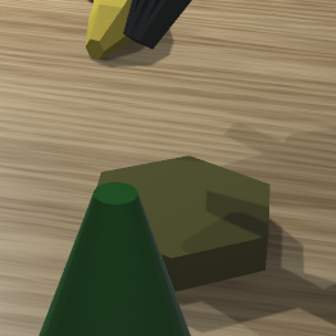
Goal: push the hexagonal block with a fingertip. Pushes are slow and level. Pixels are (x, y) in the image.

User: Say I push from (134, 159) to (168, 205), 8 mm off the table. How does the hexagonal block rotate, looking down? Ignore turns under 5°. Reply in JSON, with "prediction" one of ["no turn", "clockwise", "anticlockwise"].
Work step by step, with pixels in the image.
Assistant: In the image, it goes mostly down.
The center of mass is at (180, 219).
The push's line passes through the center of mass.
Pushing down, through the center of mass, slides it with almost no turn.
Answer: {"prediction": "no turn"}
